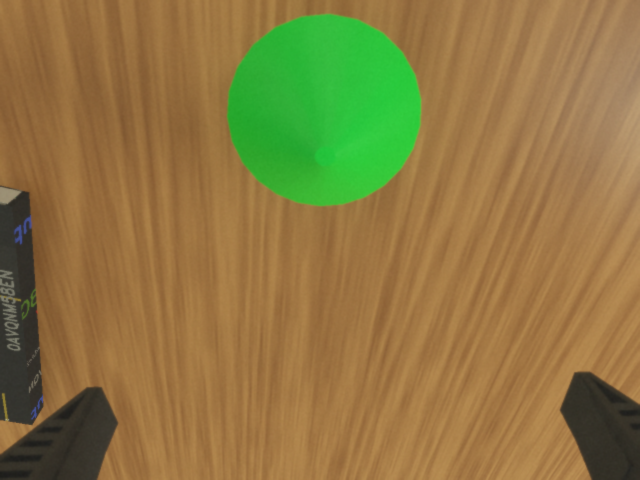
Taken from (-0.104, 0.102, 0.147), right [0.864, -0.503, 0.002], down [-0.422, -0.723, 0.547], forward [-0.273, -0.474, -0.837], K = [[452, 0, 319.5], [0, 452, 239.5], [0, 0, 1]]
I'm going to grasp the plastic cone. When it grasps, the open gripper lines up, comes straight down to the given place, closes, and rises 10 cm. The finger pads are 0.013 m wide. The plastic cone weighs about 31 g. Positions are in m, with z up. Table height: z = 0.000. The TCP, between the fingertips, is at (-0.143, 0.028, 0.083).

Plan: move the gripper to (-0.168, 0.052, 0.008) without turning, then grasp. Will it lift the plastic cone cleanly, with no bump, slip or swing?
No

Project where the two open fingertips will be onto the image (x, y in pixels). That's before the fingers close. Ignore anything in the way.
(92, 209) and (377, 198)

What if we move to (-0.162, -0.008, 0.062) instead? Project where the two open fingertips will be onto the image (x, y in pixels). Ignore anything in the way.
(176, 431) and (500, 421)

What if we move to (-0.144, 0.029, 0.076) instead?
(118, 379) and (547, 365)
